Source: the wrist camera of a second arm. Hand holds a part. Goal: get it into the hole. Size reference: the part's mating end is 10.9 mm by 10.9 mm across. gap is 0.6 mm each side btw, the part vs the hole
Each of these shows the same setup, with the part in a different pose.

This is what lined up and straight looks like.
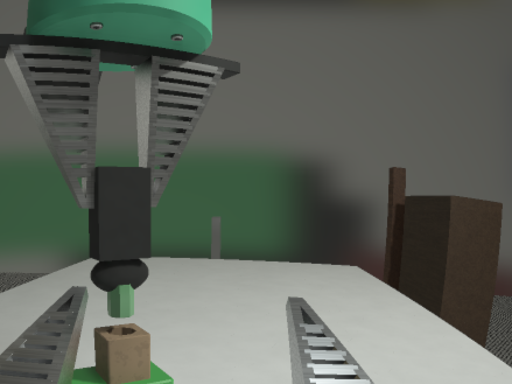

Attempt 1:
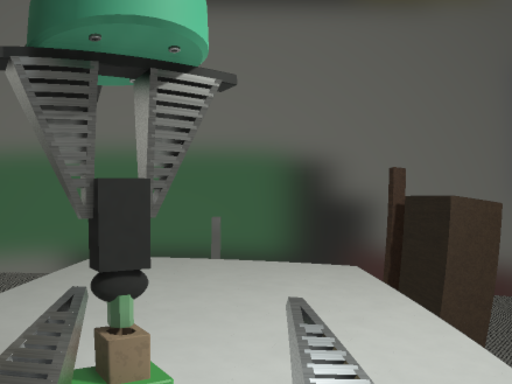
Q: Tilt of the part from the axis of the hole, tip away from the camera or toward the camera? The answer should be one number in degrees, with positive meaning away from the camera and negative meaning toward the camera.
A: 0.0
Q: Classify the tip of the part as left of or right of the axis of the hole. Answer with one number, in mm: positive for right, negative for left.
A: -0.2
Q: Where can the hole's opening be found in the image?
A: [121, 330]
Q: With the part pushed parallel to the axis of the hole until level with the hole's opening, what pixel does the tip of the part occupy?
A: [120, 330]

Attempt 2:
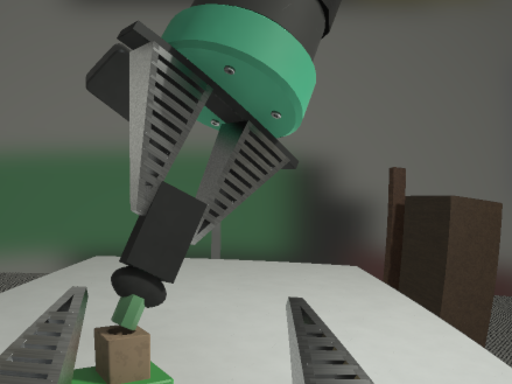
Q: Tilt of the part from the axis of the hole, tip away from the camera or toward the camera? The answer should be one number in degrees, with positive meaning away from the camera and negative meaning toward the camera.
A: -12.2
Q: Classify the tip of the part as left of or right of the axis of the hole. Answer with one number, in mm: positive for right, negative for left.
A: 0.6
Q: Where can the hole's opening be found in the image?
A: [121, 330]
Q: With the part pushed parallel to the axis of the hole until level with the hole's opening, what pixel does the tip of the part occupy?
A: [122, 332]

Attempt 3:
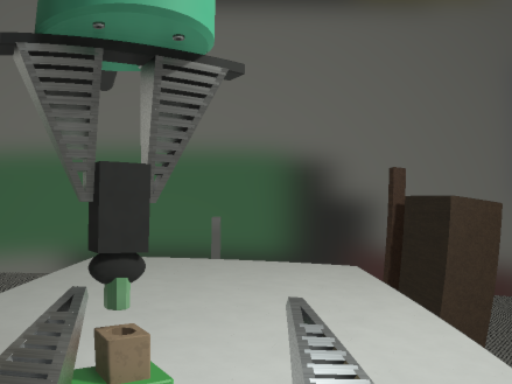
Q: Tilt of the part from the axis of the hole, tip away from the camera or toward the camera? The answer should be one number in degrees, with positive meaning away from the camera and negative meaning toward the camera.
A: -0.6
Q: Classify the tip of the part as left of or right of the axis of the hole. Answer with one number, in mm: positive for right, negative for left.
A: -1.7
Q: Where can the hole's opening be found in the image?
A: [121, 330]
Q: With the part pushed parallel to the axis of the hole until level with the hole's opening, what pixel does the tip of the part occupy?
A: [117, 328]

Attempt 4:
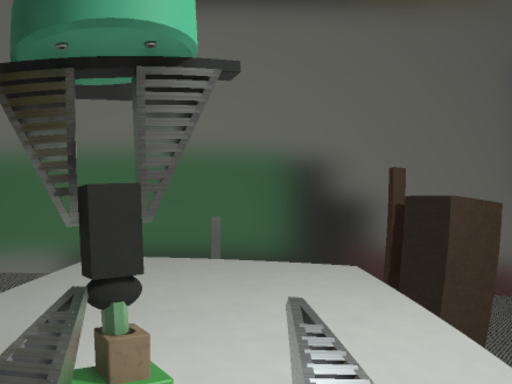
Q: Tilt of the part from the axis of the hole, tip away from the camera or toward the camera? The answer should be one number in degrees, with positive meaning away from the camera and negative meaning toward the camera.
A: -0.8
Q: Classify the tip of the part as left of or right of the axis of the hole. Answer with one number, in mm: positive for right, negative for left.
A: -2.5
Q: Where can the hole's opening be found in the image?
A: [121, 330]
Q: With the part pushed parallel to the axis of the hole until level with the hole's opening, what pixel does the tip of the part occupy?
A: [115, 332]

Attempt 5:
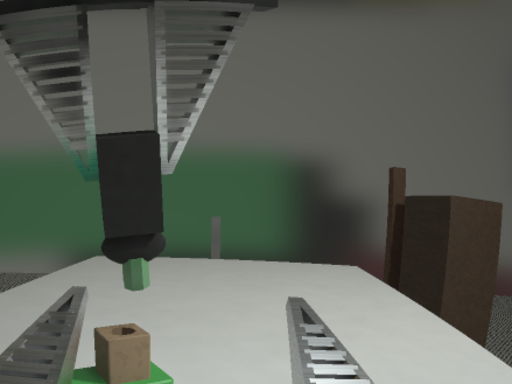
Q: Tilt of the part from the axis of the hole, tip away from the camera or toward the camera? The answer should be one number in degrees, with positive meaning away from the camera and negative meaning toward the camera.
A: 16.2
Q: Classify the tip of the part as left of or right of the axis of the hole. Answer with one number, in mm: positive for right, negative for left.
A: 7.1
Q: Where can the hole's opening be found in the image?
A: [121, 330]
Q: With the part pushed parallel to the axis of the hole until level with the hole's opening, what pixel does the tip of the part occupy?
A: [137, 332]

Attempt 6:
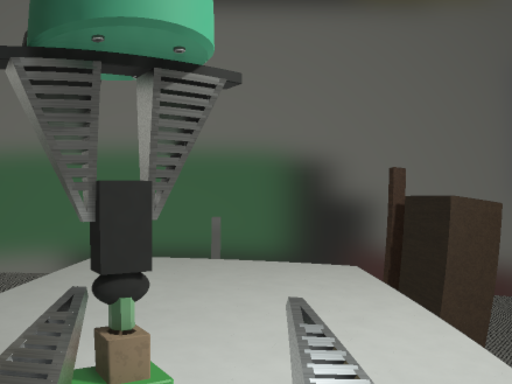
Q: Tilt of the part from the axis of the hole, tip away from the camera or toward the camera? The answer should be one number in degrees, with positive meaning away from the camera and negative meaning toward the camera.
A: 0.1
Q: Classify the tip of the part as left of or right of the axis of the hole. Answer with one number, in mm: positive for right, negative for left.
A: 0.3
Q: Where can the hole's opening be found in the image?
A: [121, 330]
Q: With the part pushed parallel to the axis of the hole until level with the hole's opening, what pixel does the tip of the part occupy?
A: [121, 330]

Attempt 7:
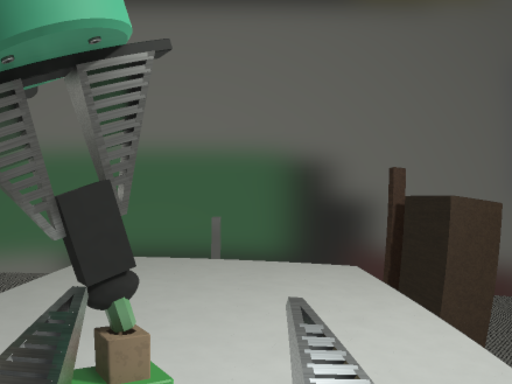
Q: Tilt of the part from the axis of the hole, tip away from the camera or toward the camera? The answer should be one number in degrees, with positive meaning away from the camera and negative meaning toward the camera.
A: 5.8
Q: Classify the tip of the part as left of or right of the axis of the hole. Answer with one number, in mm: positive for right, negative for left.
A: 1.3
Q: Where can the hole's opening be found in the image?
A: [121, 330]
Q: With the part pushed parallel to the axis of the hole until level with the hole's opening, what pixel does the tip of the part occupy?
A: [124, 330]
